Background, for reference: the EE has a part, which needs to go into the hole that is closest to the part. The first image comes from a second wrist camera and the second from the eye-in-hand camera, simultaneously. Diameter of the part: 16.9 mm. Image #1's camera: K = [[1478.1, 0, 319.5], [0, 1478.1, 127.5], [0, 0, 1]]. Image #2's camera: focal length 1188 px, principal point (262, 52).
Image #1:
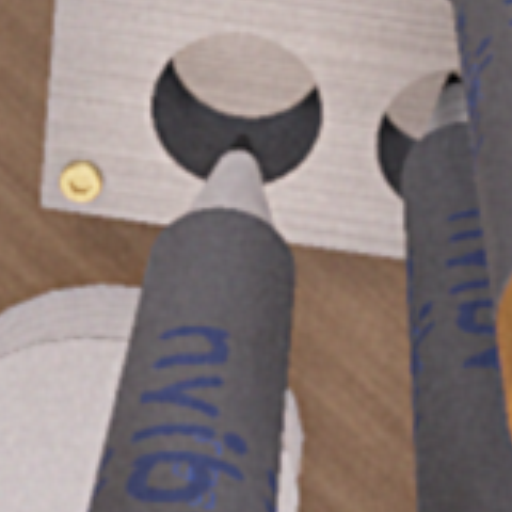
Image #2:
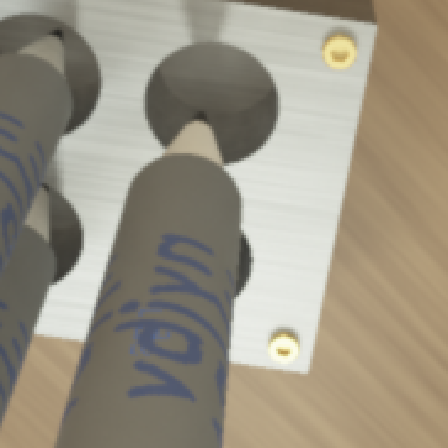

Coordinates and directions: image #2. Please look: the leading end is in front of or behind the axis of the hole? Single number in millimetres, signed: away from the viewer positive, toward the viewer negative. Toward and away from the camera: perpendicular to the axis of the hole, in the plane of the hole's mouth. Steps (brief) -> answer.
Image #2: leading end at (201, 115), hole at (211, 105)
Image #1: leading end at (243, 139), hole at (236, 112)
Let g be the gap along the axis, d the offset away from image #2's camera, and s the offset to the right in image #2
s ≈ -1.5 mm
In image #2 it looks 2.0 mm out along the axis: 0.41 g + 0.91 d + 0.01 s = 2.0
In image #1 it looks 3.4 mm out along the axis: 0.45 g - 0.9 d + 0.01 s = 3.4
Solving: g = 6.3 mm, d = -0.6 mm
So: -0.6
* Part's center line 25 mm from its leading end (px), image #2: (188, 183)
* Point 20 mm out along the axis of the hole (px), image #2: (203, 156)
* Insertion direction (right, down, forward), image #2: [0.03, -0.36, 0.93]
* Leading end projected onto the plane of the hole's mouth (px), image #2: (203, 100)
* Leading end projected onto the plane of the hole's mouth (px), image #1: (246, 118)
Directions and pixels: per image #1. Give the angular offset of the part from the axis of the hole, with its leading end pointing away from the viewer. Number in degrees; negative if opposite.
-1
